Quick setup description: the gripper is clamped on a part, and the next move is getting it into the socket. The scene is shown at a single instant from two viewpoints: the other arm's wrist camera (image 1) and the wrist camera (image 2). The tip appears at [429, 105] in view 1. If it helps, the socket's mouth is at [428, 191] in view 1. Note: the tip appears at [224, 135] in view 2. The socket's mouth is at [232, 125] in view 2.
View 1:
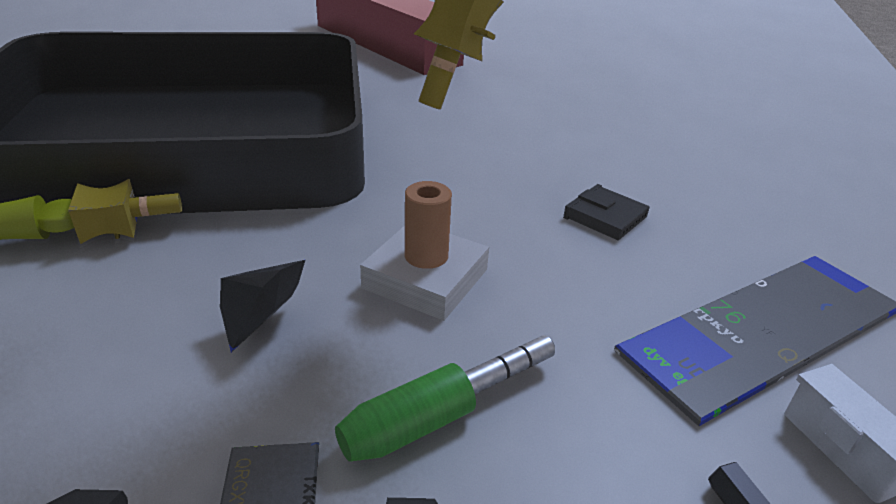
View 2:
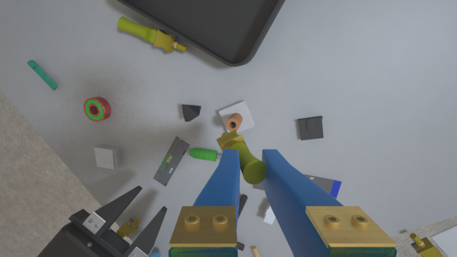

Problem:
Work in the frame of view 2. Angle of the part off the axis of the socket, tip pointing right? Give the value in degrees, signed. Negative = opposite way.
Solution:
-25.2
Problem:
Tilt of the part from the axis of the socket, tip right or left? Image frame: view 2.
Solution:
Left
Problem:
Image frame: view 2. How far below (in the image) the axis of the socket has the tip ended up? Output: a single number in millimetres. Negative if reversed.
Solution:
+1.6
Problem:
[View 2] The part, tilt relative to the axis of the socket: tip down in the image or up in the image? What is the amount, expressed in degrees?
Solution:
Down, 3.3 degrees
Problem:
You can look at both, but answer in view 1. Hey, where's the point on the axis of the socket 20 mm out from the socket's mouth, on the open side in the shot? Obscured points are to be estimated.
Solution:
[430, 129]
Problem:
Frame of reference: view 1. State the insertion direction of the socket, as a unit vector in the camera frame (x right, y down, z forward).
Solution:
[-0.04, 0.81, 0.58]
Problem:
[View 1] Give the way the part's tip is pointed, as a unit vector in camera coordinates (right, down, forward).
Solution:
[-0.34, 0.90, 0.27]
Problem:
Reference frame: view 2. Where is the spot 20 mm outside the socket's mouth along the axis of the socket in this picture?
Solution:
[228, 131]
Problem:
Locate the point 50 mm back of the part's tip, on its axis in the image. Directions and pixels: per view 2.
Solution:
[241, 156]
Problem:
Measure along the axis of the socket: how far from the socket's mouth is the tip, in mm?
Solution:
28.0 mm
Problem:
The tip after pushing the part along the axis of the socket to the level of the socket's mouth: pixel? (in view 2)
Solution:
[230, 126]
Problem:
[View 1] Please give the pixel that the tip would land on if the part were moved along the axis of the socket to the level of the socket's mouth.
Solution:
[426, 195]
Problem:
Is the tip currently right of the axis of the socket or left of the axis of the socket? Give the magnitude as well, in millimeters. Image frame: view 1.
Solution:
Left, 0.4 mm
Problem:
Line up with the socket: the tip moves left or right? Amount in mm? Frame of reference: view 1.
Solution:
Right, 0.4 mm
